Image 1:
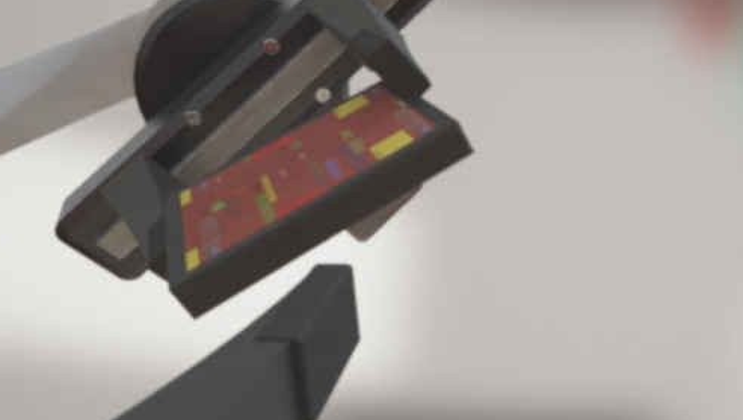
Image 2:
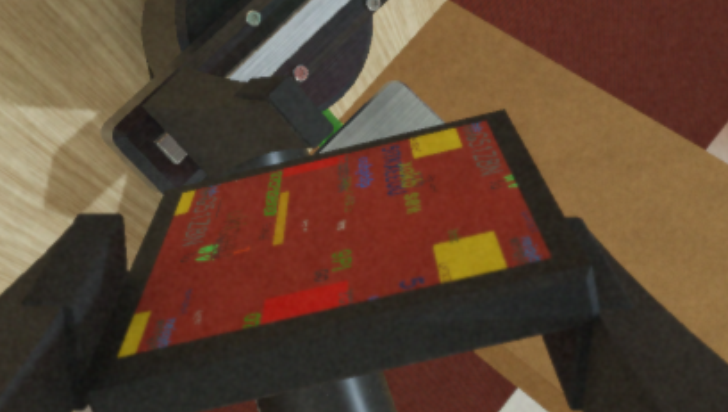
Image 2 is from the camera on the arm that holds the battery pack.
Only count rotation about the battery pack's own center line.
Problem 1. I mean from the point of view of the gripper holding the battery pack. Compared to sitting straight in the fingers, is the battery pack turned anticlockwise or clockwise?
anticlockwise

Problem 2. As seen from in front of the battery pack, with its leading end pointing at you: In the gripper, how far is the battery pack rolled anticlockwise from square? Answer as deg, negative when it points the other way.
-15.1
